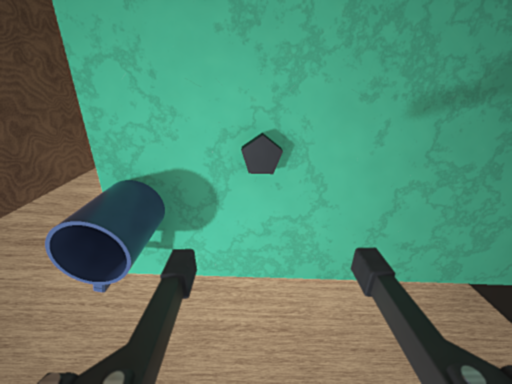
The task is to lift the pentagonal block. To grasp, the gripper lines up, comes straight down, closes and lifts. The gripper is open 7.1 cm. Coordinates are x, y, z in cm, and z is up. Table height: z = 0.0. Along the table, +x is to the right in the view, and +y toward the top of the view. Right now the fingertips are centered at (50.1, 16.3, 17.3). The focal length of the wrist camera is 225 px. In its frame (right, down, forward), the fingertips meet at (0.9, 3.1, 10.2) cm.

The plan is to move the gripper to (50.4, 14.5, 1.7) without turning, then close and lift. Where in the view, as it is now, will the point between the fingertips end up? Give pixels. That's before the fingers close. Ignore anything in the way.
(264, 174)

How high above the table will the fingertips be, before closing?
1.7 cm

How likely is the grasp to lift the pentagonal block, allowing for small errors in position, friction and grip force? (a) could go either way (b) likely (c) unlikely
a

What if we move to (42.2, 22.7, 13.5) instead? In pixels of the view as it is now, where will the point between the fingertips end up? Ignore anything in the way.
(106, 102)

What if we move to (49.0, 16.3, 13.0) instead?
(250, 211)
